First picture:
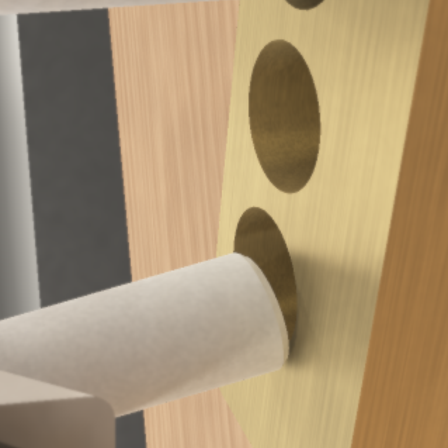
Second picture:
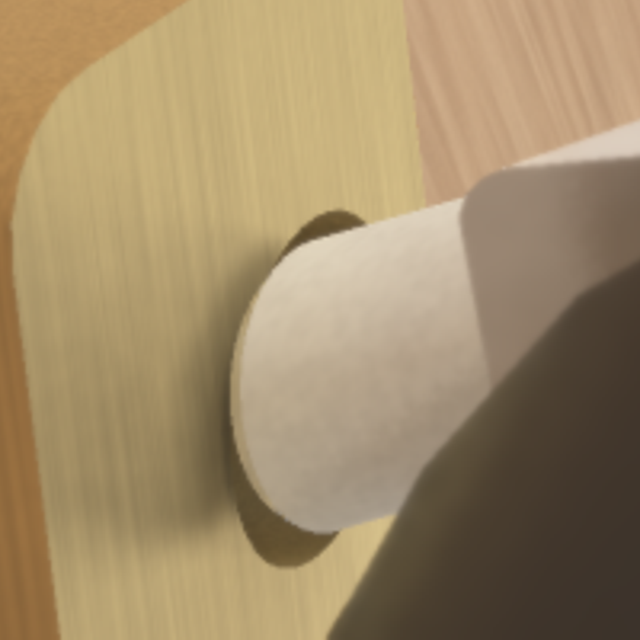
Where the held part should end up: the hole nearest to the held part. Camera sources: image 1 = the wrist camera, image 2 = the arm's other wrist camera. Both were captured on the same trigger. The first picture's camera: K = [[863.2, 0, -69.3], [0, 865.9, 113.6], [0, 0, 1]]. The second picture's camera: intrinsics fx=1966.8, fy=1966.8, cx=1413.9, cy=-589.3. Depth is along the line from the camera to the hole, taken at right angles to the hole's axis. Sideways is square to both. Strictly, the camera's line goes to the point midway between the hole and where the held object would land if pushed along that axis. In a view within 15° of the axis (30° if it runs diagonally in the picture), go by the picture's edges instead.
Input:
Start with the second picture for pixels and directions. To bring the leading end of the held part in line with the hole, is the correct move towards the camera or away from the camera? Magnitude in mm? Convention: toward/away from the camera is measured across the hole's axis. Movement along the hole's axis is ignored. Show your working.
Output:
The second picture: tip at [310, 386], hole at [319, 383]
The first picture: tip at [262, 308], hole at [262, 278]
Let g be the gap along the axis, d the offset away from the second picture's camera, and s the offset downward in the second picture
s ≈ 0.1 mm
In the second picture it looks -0.4 mm out along the axis: 0.9 g + 0.43 d = -0.4
In the first picture it looks 3.5 mm across the axis (down is positive): -0.89 d - 0.45 s = 3.5
Solving: g = 1.5 mm, d = -4.0 mm
=> away, 4.0 mm

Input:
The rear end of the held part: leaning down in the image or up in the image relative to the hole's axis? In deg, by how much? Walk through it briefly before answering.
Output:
Tip at [310, 386]
10 mm back along its center line: [494, 334]
If it were straight, that would be at [506, 368]
The difference has a component of 35.3 px up in the image
At about 21.16 px/mm, that's 35.3 / 21.16 = 1.7 mm
Its rear end leans asin(1.7 / 10) = 10° that way, so its tip points down in the image
=> up, 10°

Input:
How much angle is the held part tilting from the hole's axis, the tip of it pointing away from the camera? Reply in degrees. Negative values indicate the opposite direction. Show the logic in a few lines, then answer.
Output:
If it were straight, the held part would be seen about 64° from end-on
It's seen about 57° from end-on
Its rear end leans 64 - 57 = 7° towards the camera, so its tip points away from the camera
=> +7
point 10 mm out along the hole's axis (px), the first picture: [182, 284]
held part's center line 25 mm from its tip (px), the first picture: [61, 366]
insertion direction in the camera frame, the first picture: [1.00, -0.07, 0.06]
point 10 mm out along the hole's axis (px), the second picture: [508, 365]
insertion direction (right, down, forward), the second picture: [-1.00, 0.07, -0.05]
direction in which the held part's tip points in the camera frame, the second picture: [-0.96, 0.27, 0.00]
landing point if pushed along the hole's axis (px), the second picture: [281, 389]
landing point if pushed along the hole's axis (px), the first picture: [274, 307]
